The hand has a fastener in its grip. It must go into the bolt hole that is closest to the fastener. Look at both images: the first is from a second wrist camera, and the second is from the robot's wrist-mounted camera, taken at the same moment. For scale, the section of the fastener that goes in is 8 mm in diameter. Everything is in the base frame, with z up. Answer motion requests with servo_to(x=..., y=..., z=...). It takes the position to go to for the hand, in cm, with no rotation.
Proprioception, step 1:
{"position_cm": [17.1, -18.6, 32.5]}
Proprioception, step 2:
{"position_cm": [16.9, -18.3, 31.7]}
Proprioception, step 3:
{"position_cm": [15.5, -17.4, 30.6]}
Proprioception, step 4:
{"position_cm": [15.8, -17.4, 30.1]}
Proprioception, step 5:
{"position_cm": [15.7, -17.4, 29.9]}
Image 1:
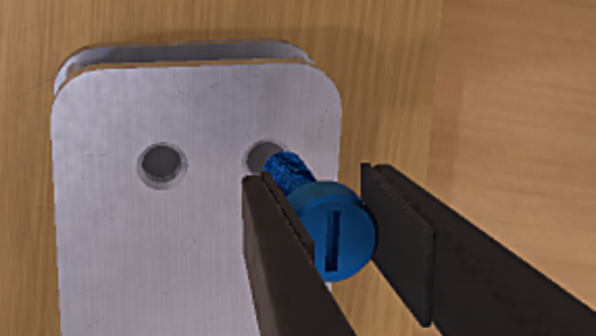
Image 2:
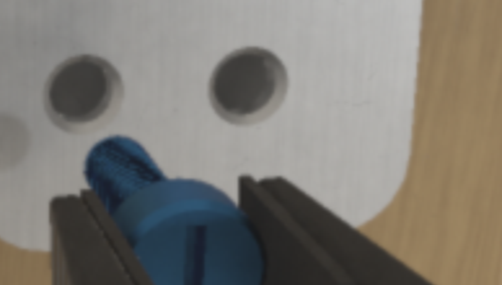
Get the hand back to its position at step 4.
servo_to(x=15.8, y=-17.4, z=30.1)
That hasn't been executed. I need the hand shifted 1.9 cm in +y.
servo_to(x=15.7, y=-15.5, z=29.9)
